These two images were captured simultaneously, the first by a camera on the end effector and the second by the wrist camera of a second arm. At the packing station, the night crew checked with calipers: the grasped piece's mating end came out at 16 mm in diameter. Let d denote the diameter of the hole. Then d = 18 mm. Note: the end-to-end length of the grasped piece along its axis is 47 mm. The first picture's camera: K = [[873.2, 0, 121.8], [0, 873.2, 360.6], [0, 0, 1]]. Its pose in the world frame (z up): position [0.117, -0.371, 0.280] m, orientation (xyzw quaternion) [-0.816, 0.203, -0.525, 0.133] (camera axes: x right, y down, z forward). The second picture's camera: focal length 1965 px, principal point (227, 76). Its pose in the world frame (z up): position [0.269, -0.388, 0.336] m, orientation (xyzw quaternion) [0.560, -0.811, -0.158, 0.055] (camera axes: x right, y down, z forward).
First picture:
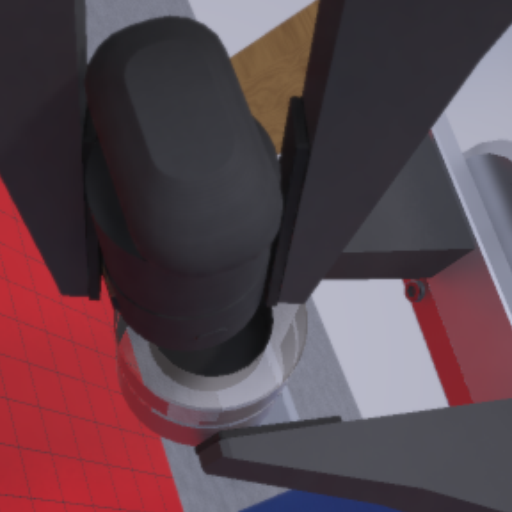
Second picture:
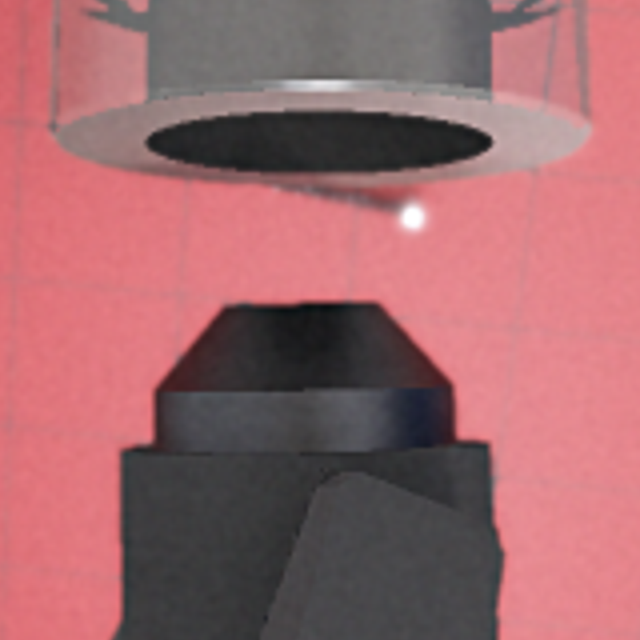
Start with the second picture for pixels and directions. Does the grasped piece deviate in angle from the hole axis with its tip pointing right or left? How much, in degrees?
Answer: 1° left

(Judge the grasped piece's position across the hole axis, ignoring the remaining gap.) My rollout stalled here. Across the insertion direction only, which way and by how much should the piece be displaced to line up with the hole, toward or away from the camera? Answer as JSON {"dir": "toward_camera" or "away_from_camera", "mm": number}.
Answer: {"dir": "toward_camera", "mm": 3.7}

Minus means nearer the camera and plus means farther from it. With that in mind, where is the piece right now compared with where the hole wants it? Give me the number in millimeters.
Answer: +3.7 mm

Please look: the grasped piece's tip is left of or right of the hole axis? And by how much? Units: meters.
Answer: 0.0009 m left

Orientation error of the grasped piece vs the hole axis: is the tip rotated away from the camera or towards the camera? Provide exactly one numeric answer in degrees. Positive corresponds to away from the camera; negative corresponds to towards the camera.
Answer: -5

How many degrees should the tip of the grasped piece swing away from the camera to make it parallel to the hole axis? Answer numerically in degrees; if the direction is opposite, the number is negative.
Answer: 5
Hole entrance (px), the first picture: (210, 317)
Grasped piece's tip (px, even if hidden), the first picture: (187, 297)
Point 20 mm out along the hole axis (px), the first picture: (224, 257)
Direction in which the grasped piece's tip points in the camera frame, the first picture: [0.09, 0.27, 0.96]
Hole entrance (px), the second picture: (318, 145)
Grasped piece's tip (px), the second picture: (301, 302)
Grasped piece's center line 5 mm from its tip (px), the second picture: (303, 398)
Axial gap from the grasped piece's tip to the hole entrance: 0.0077 m
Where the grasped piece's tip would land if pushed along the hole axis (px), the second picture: (301, 158)
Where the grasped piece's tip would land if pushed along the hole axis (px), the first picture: (184, 317)

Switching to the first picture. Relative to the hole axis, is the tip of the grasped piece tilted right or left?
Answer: Right

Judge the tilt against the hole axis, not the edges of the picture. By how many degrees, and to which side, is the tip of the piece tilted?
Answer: 4° to the right
